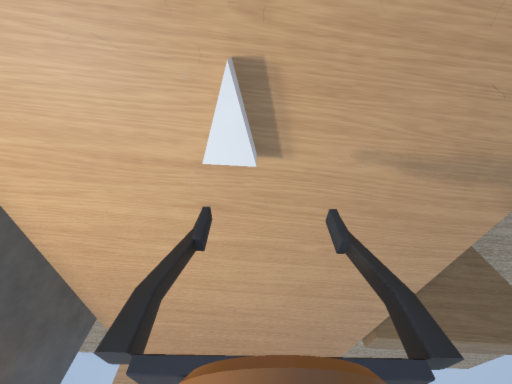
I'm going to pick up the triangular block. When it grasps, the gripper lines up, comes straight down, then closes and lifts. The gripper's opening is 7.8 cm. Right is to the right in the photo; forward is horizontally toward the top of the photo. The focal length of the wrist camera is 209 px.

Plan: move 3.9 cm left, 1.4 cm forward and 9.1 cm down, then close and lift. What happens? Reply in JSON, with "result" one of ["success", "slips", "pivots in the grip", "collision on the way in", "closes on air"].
{"result": "closes on air"}

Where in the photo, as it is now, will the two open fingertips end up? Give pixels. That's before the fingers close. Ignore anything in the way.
[186, 137] and [266, 139]

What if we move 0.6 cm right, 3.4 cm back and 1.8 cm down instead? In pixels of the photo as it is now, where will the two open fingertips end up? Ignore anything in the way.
[227, 227] and [319, 229]

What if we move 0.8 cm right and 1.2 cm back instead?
[225, 225] and [335, 227]

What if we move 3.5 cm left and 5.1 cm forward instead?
[132, 142] and [280, 145]

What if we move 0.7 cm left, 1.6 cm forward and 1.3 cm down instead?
[201, 181] and [316, 184]
